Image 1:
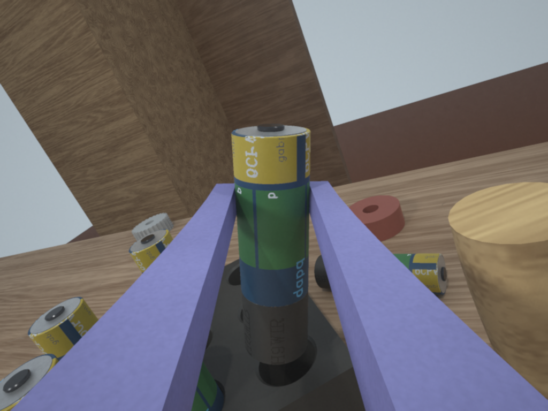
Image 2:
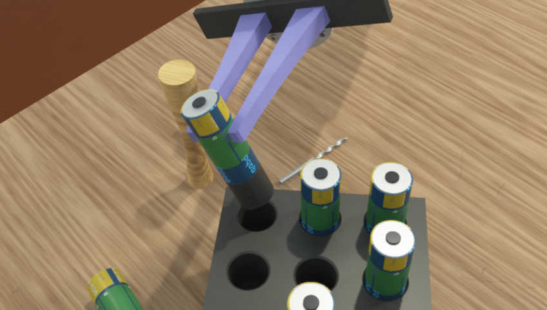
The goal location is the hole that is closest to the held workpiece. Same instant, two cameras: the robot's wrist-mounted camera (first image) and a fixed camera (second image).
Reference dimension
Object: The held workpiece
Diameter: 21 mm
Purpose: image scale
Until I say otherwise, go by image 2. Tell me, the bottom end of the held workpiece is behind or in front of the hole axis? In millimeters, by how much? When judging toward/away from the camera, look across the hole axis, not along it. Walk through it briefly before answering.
Image 2: lower end at [256, 195], hole at [256, 214]
Image 1: lower end at [276, 341], hole at [285, 357]
Let g be the gap along the axis, d the offset away from image 2's camera, and s the offset to the right in image 2
s ≈ 1.3 mm
In image 2 it looks 10.5 mm out along the axis: 0.57 g + 0.82 d = 10.5
In image 1 it looks 5.7 mm out along the axis: 0.74 g - 0.66 d - 0.13 s = 5.7
Solving: g = 11.9 mm, d = 4.5 mm
Final answer: 4.5 mm behind
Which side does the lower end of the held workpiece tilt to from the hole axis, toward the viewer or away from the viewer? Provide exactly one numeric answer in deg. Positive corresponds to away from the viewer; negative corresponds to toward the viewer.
-9
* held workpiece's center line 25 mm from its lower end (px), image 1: [274, 276]
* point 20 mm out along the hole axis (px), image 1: [264, 315]
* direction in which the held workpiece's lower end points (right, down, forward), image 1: [0.02, 0.94, 0.35]
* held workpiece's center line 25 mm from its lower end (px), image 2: [238, 165]
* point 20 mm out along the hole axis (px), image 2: [254, 193]
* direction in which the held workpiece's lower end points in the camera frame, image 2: [0.38, 0.67, 0.64]
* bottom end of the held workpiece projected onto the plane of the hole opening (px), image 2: [258, 207]
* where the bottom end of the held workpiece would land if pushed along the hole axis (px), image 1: [288, 366]
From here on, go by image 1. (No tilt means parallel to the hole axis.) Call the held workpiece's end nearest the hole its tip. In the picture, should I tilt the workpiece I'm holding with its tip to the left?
No
